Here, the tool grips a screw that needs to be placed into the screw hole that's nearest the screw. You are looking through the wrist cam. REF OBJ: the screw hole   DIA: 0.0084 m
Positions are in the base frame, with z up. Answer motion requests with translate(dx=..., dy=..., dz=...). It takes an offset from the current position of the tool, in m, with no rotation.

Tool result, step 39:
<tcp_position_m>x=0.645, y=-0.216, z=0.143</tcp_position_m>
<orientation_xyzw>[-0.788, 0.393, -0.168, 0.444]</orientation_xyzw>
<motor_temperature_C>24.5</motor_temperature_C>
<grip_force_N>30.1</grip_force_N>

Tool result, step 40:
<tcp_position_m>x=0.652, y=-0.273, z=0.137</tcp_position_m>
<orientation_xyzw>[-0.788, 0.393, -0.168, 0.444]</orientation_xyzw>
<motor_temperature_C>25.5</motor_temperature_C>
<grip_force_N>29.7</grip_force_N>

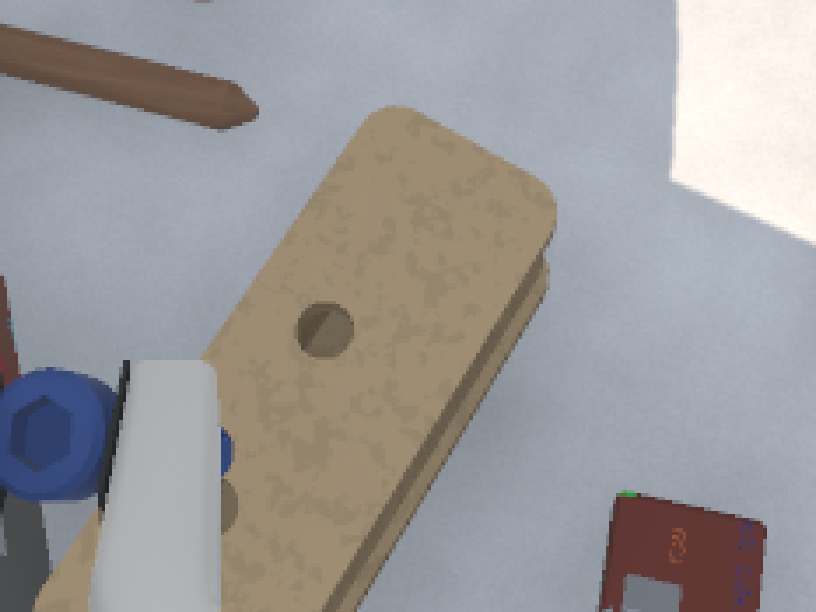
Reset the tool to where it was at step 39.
translate(dx=-0.007, dy=0.057, dz=0.006)
